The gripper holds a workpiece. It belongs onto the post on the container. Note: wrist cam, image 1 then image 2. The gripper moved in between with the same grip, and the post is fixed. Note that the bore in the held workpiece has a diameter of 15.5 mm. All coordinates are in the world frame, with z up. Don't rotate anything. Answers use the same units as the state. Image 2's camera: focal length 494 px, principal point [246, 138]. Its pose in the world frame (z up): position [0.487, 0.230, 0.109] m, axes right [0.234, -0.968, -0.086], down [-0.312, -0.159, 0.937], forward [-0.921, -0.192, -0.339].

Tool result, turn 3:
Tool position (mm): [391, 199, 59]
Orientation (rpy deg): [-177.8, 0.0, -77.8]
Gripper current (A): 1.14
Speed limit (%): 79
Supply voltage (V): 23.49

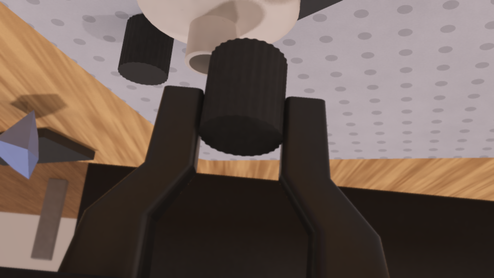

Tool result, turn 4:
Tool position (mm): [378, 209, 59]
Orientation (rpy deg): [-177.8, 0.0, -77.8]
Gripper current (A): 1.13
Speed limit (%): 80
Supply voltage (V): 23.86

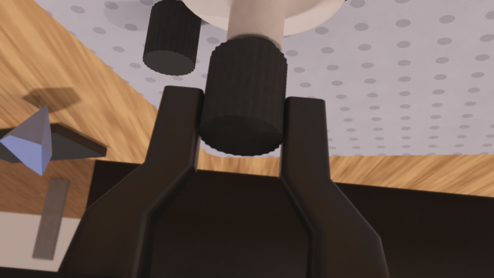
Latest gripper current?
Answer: 1.13 A
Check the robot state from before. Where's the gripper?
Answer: [378, 209, 59]
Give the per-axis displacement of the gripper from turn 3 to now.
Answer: [-13, 10, 0]
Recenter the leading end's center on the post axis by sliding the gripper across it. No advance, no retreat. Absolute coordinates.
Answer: [378, 208, 59]
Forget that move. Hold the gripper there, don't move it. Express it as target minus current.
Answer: [0, 0, 0]
